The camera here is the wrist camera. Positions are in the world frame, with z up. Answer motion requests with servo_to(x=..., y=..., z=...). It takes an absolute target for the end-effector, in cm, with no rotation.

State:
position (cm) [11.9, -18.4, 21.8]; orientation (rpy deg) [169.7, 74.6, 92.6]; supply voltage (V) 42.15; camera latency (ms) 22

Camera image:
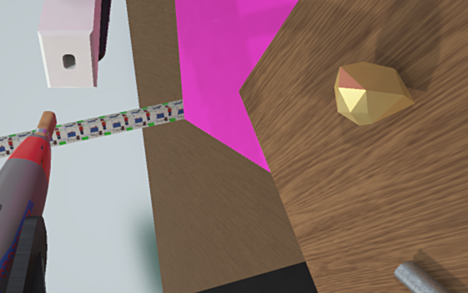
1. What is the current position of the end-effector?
[11.9, -18.4, 21.8]
